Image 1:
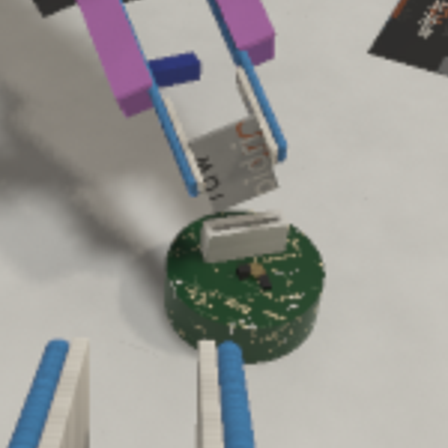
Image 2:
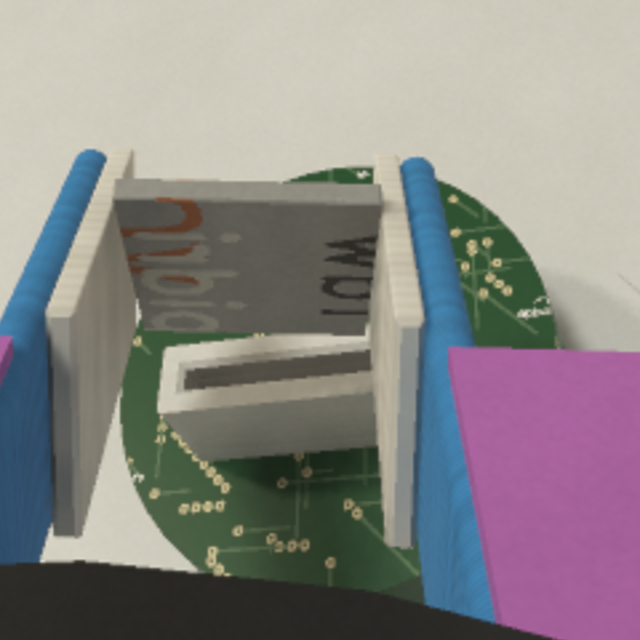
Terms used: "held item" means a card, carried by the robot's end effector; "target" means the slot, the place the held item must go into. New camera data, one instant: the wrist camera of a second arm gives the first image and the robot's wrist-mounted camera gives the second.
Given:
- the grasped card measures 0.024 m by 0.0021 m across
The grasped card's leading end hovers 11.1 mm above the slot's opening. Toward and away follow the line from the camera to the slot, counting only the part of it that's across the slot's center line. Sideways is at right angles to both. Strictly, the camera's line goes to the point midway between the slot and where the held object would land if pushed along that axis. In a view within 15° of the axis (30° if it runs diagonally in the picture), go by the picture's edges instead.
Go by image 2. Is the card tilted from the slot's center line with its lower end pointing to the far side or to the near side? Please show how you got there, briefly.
Lower end at (255, 324)
30 mm back along its center line: (248, 201)
If it were straight, that would be at (151, 170)
The difference has a component of 68.9 px to the near side
At about 8.32 px/mm, that's 68.9 / 8.32 = 8.3 mm
Its rear end leans asin(8.3 / 30) = 16° that way, so its lower end points to the far side
Answer: far side
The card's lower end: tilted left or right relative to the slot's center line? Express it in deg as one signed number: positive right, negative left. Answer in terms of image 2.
-11
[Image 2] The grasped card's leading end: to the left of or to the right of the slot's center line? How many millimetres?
0.3 mm right
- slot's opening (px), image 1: (246, 222)
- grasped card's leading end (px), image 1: (246, 199)
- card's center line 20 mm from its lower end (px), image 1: (231, 156)
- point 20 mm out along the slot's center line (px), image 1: (251, 181)
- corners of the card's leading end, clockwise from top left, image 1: (213, 210), (277, 184), (279, 188), (215, 213)
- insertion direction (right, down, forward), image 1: [-0.02, 0.74, 0.67]
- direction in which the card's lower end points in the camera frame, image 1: [0.31, 0.74, 0.60]
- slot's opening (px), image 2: (281, 366)
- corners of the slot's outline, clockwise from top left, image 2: (183, 366), (383, 345), (383, 367), (181, 388)
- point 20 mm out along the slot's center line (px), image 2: (222, 279)
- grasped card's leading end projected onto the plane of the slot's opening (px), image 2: (286, 371)
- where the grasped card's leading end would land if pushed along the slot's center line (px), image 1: (243, 221)
